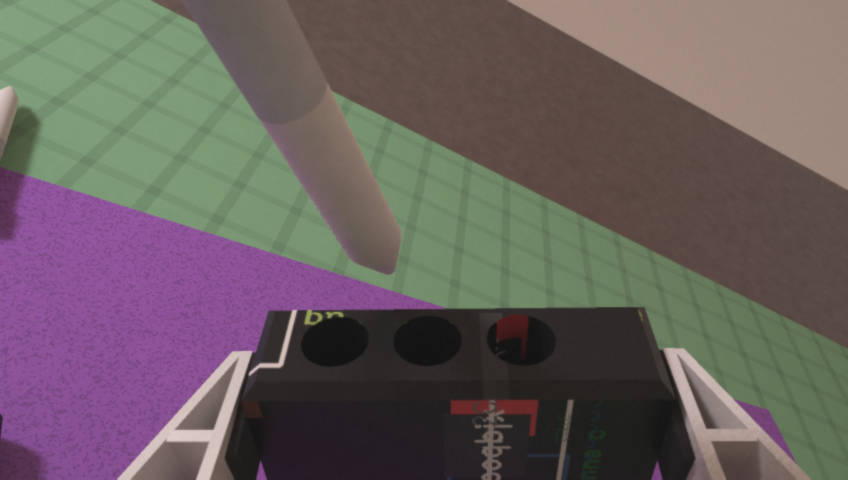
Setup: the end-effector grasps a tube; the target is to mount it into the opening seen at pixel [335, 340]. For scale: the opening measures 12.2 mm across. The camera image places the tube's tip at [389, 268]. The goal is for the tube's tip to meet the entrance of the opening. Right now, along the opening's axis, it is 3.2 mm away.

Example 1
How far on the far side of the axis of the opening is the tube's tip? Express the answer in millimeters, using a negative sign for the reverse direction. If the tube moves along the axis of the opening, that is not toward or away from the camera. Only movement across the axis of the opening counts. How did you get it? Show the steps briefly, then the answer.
Tip at [389, 268], opening at [335, 340]
Gap along the axis ≈ 3.2 mm
Pushed straight in, it lands at [390, 281]
Its miss has a component of 51.1 px farther from the camera
Scale that way ≈ 3.68 px/mm
Offset = 51.1 / 3.68 = 13.9 mm
So: 13.9
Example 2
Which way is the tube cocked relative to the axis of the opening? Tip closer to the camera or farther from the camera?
farther
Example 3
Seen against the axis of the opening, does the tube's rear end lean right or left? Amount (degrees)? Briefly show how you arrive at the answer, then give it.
Tip at [389, 268]
50 mm back along its center line: [277, 73]
If it were straight, that would be at [365, 10]
The difference has a component of 94.5 px left
At about 7.16 px/mm, that's 94.5 / 7.16 = 13.2 mm
Its rear end leans asin(13.2 / 50) = 15° that way, so its tip points right
So: left, 15°
